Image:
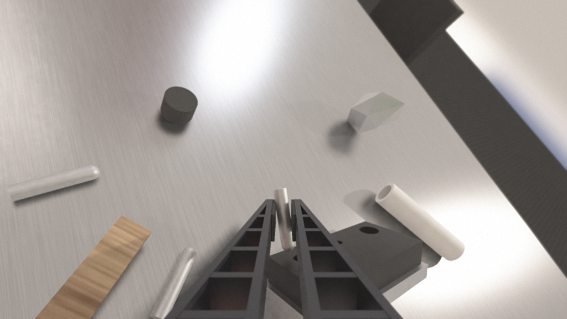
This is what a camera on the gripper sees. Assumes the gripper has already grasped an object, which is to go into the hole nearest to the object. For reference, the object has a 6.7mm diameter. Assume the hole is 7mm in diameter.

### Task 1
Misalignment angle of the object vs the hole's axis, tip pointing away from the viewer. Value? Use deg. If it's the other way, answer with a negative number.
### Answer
-13

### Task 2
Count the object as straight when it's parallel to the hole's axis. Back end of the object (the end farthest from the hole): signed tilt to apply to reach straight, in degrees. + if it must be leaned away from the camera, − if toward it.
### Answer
-13°

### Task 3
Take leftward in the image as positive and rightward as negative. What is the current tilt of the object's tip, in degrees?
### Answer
-9°

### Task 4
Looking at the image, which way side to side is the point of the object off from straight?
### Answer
Right
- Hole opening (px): [299, 257]
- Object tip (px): [288, 251]
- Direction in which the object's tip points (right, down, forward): [0.14, 0.99, -0.08]
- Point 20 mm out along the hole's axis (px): [300, 219]
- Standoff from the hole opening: 3.4 mm
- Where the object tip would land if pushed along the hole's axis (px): [288, 257]
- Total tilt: 15 deg
